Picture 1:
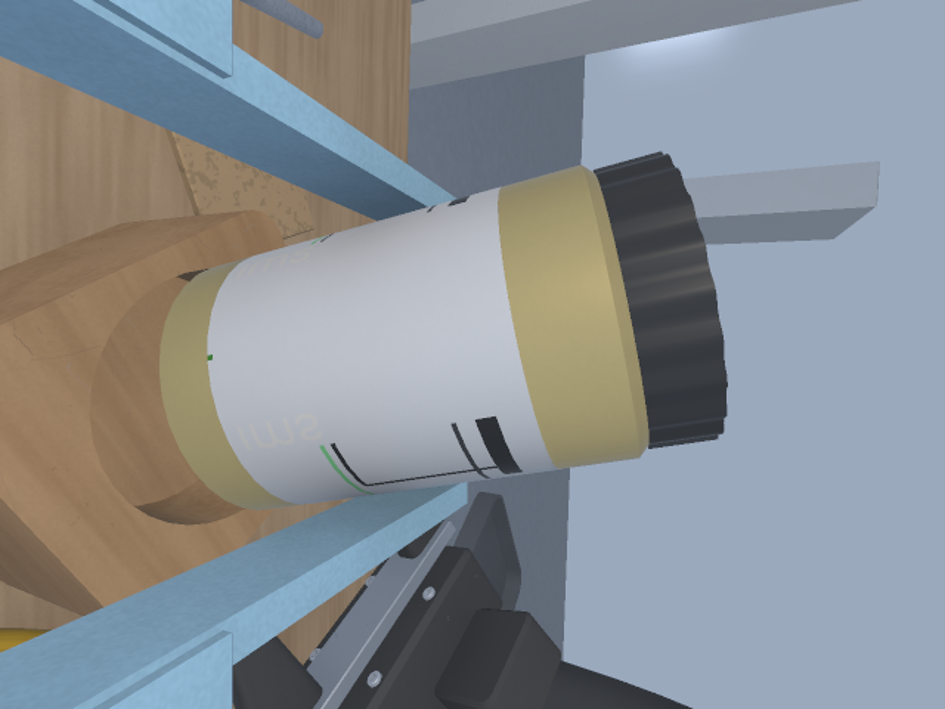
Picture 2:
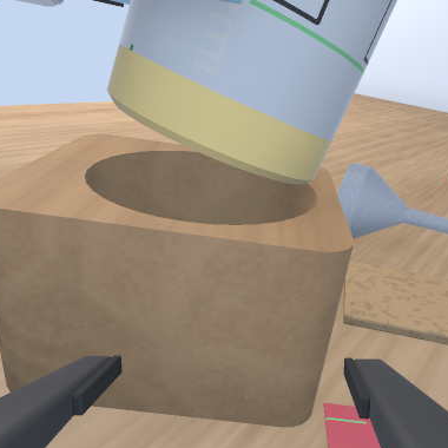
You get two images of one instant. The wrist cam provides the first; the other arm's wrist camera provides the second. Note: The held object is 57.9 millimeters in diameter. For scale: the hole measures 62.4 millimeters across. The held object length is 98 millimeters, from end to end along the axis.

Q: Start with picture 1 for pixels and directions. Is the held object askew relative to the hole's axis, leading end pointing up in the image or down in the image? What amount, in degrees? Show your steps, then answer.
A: Leading end at (255, 386)
50 mm back along its center line: (451, 345)
If it were straight, that would be at (440, 402)
The difference has a component of 60.4 px up in the image
At about 4.79 px/mm, that's 60.4 / 4.79 = 12.6 mm
Its back end leans asin(12.6 / 50) = 15° that way, so its leading end points down in the image
Answer: down, 15°
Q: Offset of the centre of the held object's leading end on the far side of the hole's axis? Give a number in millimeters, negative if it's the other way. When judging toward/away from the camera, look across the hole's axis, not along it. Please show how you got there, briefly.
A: Picture 1: leading end at (255, 386), hole at (226, 395)
Picture 2: leading end at (214, 140), hole at (206, 180)
Let g be the gap along the axis, d the offset away from picture 1's camera, and s the offset downward in picture 1
s ≈ -2.9 mm
In picture 1 it looks 5.9 mm out along the axis: 0.65 g + 0.76 d + 0.01 s = 5.9
In picture 2 it looks 10.8 mm out along the axis: 0.96 g - 0.22 d - 0.2 s = 10.8
Solving: g = 10.4 mm, d = -1.1 mm
Answer: -1.1
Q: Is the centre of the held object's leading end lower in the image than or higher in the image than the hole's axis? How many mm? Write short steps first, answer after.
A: Leading end at (255, 386), hole at (226, 395)
Gap along the axis ≈ 10.4 mm
Pushed straight in, it lands at (224, 383)
Its miss has a component of 11.8 px up in the image
Scale that way ≈ 4.04 px/mm
Offset = 11.8 / 4.04 = 2.9 mm
Answer: higher, 2.9 mm
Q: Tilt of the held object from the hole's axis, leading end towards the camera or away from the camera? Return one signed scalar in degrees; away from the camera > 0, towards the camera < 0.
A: -8
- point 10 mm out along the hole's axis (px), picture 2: (209, 144)
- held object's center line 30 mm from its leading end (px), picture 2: (257, 25)
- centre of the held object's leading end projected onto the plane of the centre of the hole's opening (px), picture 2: (211, 178)
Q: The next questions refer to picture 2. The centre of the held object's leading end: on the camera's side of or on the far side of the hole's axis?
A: far side
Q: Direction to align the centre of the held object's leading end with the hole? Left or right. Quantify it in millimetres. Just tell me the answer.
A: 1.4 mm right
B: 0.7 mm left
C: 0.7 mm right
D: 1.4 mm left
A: D
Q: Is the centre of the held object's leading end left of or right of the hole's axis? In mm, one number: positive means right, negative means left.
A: 1.4
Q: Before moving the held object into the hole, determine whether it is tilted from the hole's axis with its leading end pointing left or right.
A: left
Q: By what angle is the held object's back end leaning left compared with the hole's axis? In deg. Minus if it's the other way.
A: -16
